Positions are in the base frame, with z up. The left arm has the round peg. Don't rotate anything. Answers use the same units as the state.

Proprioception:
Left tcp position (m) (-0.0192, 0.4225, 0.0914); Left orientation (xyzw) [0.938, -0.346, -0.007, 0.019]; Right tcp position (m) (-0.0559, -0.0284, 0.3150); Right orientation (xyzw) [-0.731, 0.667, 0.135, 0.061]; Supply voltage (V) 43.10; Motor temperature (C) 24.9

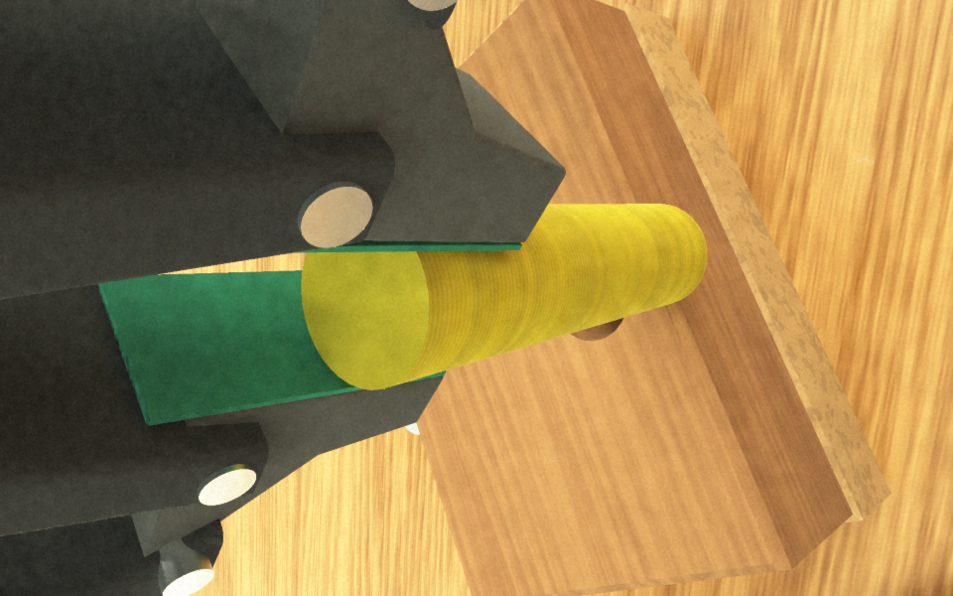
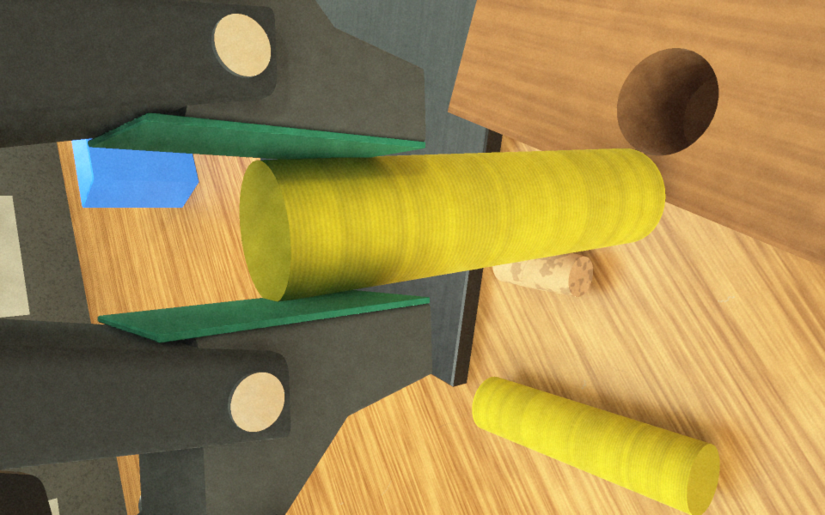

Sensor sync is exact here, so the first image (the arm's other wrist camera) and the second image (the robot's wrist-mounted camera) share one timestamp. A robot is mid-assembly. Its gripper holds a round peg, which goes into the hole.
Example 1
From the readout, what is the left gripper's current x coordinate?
-0.0192 m
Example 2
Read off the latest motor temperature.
24.9 C
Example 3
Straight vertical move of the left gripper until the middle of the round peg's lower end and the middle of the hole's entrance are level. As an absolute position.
(-0.0192, 0.4225, 0.0902)
